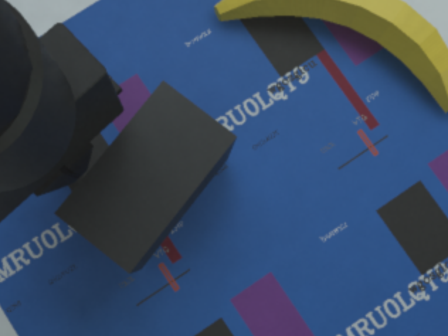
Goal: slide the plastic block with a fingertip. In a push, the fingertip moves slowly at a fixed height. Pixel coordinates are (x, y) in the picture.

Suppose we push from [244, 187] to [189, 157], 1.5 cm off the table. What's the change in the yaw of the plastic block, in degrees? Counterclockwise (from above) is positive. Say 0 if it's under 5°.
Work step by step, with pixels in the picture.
In the picture, it goes mostly left.
The center of mass is at [151, 182]. Projected to the push's height, it's at [153, 187].
The push's line passes above the center of mass.
Pushing left, above the center of mass, turns it counterclockwise.
Answer: 29
